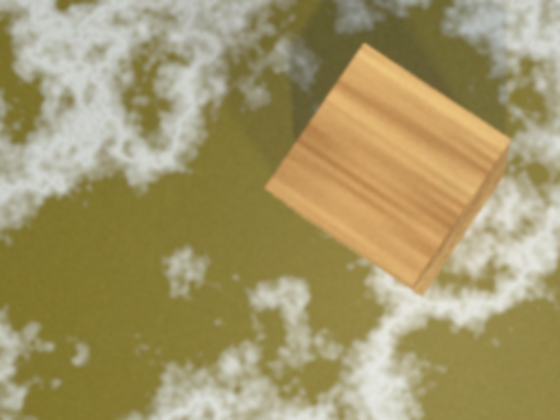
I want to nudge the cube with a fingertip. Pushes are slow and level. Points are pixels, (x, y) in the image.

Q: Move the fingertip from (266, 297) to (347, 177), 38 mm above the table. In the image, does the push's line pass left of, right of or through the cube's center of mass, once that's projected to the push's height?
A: Left of it

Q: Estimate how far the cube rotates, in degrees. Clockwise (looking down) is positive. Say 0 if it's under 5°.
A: 35
